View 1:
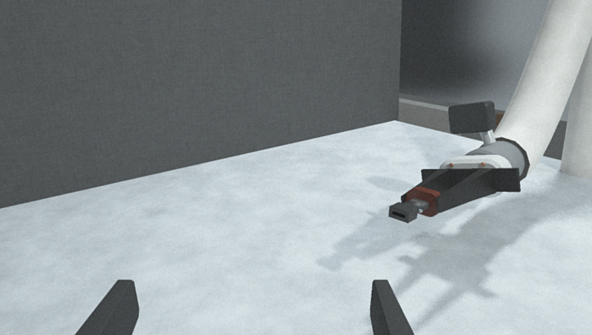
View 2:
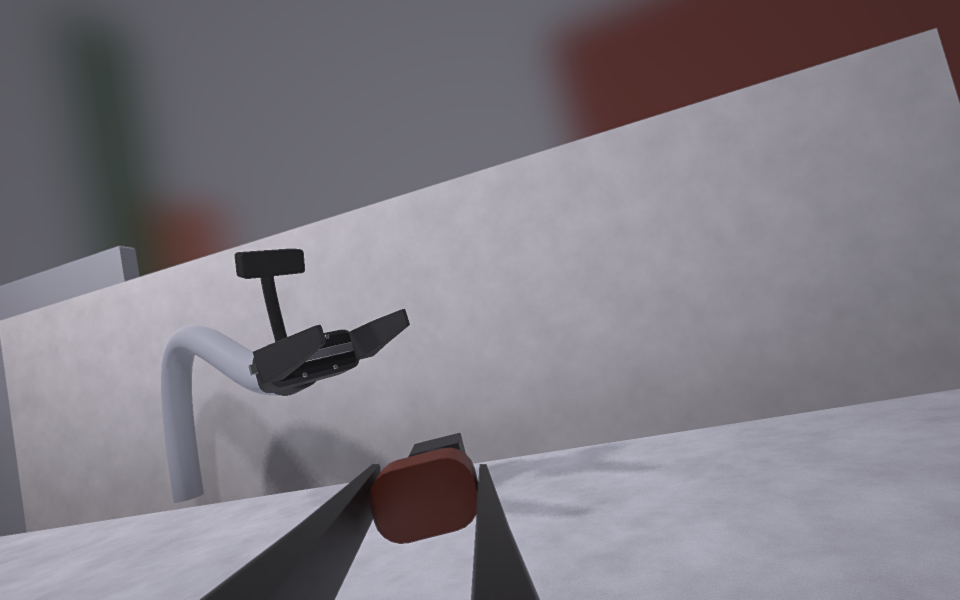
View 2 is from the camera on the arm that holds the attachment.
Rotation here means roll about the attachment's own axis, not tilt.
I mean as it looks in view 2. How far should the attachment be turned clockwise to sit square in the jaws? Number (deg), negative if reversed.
14

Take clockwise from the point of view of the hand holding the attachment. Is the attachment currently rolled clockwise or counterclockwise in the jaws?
counterclockwise

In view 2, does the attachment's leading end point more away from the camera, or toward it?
away
